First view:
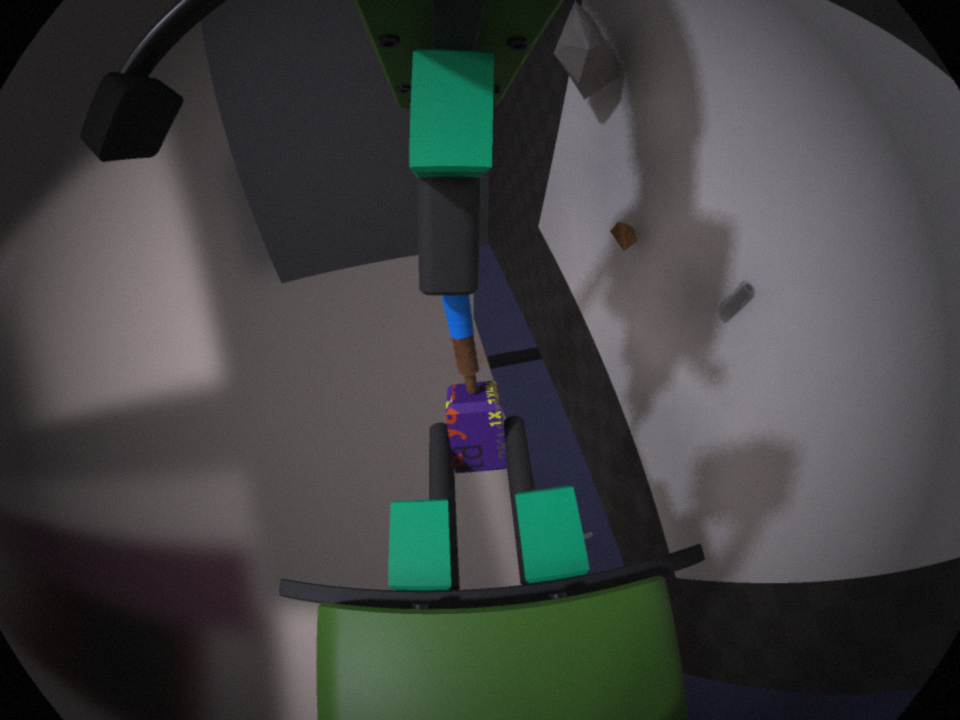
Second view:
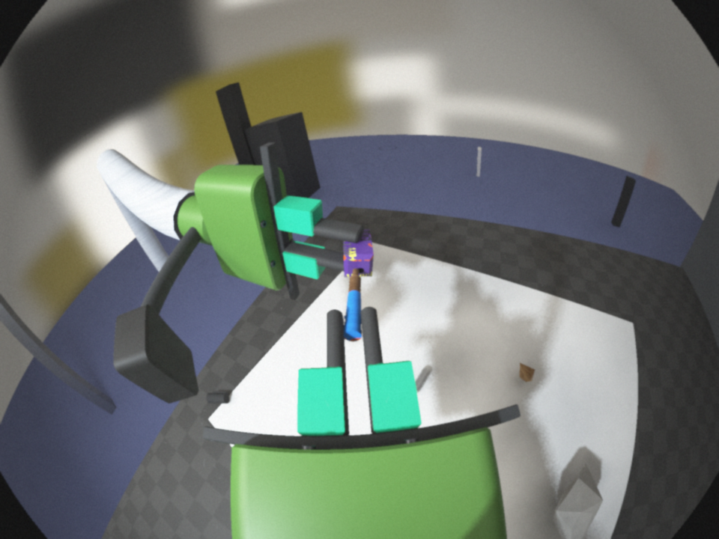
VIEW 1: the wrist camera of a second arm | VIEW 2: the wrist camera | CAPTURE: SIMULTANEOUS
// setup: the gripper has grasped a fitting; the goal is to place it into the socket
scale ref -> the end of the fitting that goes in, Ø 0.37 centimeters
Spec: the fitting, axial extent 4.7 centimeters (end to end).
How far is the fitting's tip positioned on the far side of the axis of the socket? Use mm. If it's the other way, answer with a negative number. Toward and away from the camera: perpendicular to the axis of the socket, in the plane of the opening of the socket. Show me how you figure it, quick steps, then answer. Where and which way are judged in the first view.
The first view: tip at (472, 390), socket at (477, 389)
The second view: tip at (355, 270), socket at (360, 270)
Let g be the gap along the axis, d the offset away from the first view's camera, and s the offset to the right in the first view
s ≈ -1.7 mm
In the first view it looks 0.0 mm out along the axis: 0.86 g + 0.5 d = 0.0
In the second view it looks -2.8 mm across the axis (right is positive): 1.0 d - 0.07 s = -2.8
Solving: g = 1.7 mm, d = -2.9 mm
Answer: -2.9
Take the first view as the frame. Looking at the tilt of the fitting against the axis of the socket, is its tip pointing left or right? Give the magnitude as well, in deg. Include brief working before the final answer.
Tip at (472, 390)
30 mm back along its center line: (456, 302)
If it were straight, that would be at (462, 299)
The difference has a component of 5.9 px left
At about 3.54 px/mm, that's 5.9 / 3.54 = 1.7 mm
Its tail end leans asin(1.7 / 30) = 3° that way, so its tip points right
Answer: 3° right
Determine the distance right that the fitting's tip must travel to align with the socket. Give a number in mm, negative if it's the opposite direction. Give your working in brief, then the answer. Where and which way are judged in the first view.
Tip at (472, 390), socket at (477, 389)
Gap along the axis ≈ 1.7 mm
Pushed straight in, it lands at (472, 394)
Its miss has a component of 5.3 px left
Scale that way ≈ 3.06 px/mm
Offset = 5.3 / 3.06 = 1.7 mm
Answer: 1.7
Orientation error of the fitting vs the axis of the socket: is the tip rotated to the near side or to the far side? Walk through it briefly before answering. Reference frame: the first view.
If it were straight, the fitting would be seen about 60° from end-on
It's seen about 55° from end-on
Its tail end leans 60 - 55 = 5° to the near side, so its tip points to the far side
Answer: far side
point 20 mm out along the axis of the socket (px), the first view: (471, 333)
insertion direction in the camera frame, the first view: [0.08, 0.90, 0.43]
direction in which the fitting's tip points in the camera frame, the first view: [0.13, 0.85, 0.50]
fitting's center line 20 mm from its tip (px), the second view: (354, 294)
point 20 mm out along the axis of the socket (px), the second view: (362, 295)
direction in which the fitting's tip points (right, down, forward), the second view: [0.02, -0.63, 0.78]
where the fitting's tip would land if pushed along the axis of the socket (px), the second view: (355, 268)
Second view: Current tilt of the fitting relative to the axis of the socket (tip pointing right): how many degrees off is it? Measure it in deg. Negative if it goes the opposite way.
5
